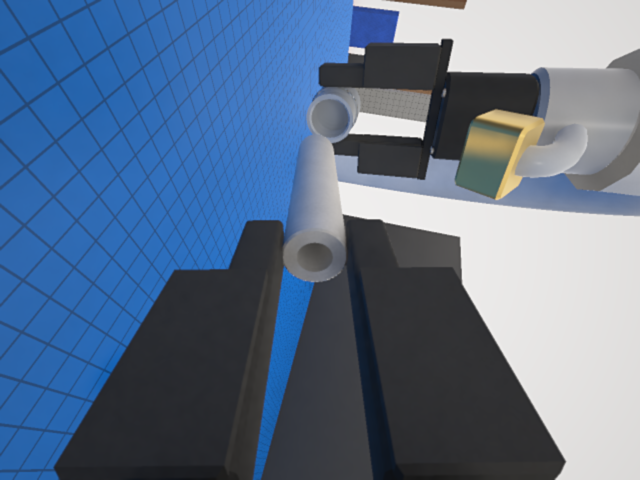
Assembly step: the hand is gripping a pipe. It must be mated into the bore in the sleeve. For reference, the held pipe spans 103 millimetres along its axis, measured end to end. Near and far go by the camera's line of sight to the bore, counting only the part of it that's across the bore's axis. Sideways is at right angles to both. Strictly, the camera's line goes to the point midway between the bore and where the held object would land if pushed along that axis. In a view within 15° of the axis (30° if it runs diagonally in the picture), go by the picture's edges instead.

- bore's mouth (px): (329, 119)
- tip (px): (316, 152)
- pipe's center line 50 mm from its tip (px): (315, 187)
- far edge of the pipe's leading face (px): (308, 167)
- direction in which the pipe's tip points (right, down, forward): [-0.01, -0.55, 0.84]
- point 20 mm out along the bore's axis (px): (323, 129)
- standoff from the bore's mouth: 32 mm
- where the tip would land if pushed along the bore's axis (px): (325, 134)
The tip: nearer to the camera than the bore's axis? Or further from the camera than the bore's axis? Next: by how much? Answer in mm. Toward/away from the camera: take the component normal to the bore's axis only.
further, 10 mm
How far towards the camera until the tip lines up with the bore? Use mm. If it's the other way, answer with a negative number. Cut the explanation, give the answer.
10
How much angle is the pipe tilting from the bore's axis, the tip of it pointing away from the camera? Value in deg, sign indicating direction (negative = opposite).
9
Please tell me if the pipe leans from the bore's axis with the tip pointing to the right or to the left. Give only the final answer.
left
